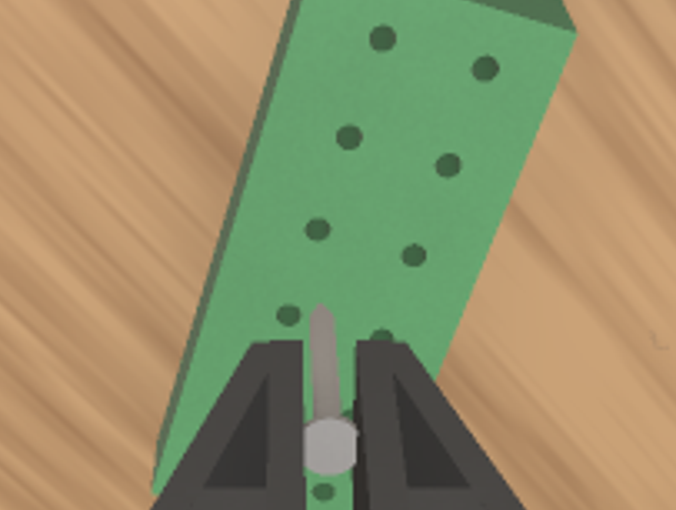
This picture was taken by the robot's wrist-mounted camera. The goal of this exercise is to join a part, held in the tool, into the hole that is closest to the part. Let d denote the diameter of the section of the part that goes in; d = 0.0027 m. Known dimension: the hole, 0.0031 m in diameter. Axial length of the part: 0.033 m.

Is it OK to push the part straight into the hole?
No. Tilt the part's rear end 5.1° to the far side, pivoting on its tip. Then push it straight in.
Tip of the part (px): [320, 304]
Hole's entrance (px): [317, 229]
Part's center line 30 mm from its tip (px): [328, 433]
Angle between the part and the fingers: 7.0°
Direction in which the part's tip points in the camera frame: [0.00, -0.48, 0.88]
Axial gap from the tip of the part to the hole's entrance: 18 mm
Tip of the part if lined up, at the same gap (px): [321, 303]
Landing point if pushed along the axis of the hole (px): [317, 230]
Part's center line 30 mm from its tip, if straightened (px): [327, 457]
